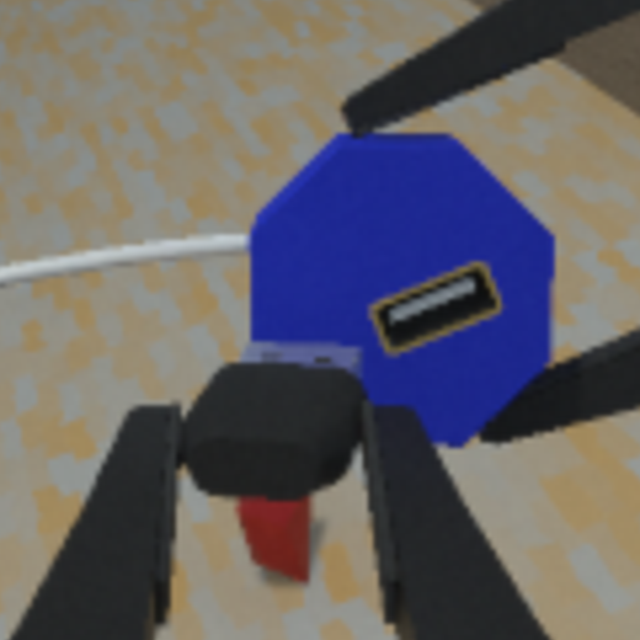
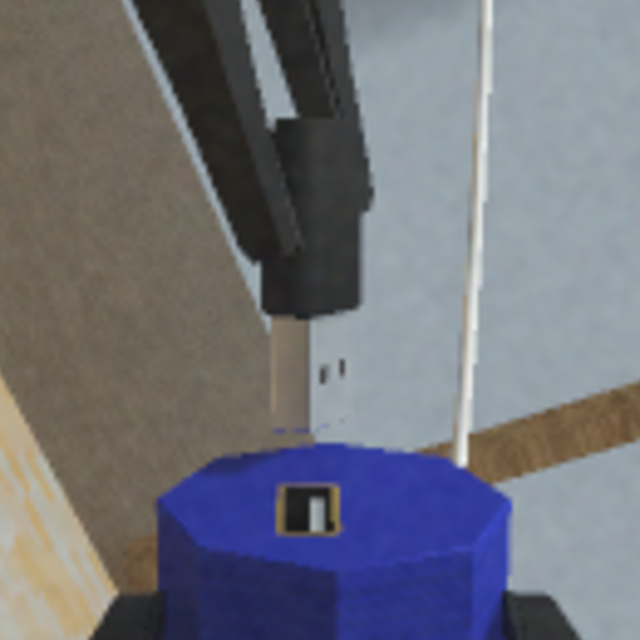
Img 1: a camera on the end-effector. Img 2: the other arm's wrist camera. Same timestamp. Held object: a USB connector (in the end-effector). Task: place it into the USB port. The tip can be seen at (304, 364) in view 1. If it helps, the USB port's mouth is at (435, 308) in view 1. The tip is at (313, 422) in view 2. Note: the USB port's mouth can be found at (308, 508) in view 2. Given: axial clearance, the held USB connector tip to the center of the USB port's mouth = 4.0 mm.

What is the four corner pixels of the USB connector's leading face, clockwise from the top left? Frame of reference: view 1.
(248, 340), (361, 345), (361, 387), (248, 382)
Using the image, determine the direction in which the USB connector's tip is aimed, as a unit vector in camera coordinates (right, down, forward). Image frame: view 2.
[0.00, 0.99, 0.13]
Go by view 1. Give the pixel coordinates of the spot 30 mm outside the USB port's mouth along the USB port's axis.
(461, 372)
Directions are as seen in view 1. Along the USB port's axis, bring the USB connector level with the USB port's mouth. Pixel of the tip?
(305, 355)
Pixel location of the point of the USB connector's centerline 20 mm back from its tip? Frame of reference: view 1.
(275, 424)
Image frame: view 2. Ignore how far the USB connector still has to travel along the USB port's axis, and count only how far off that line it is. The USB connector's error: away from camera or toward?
Away from the camera.
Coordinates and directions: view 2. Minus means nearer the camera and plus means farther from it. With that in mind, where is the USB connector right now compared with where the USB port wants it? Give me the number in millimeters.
+15.0 mm
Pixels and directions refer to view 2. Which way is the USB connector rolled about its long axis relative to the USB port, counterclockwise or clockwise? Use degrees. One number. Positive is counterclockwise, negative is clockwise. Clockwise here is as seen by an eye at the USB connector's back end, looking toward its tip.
-23
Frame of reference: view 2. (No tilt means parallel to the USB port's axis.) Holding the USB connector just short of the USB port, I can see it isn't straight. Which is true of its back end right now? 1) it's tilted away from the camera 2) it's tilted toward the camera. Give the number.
1
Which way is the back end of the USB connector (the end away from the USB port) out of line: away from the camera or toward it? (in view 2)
Away from the camera
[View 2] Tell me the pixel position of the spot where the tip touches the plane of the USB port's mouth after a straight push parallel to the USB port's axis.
(313, 458)
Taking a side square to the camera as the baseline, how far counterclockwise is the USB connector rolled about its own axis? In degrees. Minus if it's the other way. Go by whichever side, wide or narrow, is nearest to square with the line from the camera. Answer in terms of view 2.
-23
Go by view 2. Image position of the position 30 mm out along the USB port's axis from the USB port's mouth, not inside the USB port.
(308, 200)
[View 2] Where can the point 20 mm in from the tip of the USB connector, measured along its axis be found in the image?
(312, 235)
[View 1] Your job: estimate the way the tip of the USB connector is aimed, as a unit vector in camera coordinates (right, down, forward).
[0.15, -0.11, 0.98]
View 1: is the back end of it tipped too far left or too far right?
left
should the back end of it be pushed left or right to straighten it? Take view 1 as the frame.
right
